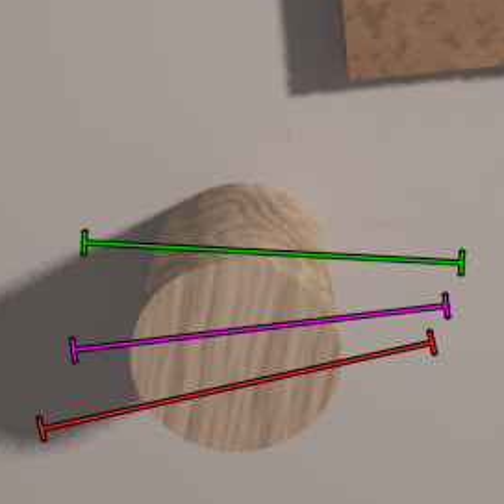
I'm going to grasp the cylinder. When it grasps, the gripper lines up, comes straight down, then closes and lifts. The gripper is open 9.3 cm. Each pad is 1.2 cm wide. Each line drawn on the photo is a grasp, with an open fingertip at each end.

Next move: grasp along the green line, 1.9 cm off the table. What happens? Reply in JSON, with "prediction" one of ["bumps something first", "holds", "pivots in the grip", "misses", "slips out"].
{"prediction": "holds"}
